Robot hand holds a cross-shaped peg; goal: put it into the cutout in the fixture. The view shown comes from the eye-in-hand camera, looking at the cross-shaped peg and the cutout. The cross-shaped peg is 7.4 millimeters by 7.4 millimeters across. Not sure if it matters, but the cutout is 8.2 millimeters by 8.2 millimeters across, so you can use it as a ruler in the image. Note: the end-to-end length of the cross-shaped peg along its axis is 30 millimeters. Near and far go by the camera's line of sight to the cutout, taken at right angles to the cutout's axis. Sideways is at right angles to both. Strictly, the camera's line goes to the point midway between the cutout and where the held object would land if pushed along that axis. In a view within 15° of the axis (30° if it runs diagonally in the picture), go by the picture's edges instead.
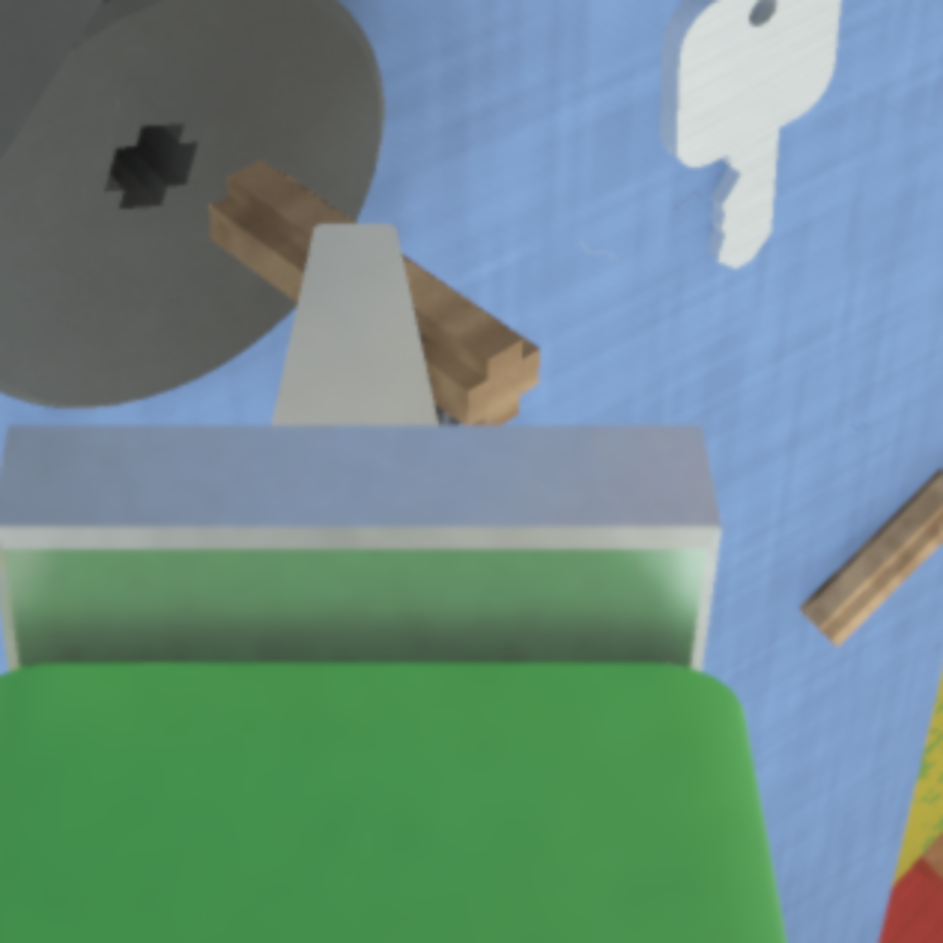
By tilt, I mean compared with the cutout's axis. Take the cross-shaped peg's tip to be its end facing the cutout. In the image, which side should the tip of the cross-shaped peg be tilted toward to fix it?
Right
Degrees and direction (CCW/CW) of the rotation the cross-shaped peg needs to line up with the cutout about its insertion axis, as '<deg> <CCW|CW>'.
17 CW
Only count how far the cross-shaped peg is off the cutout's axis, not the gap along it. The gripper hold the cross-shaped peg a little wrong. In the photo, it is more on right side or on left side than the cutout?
Right side
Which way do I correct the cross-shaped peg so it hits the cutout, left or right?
left
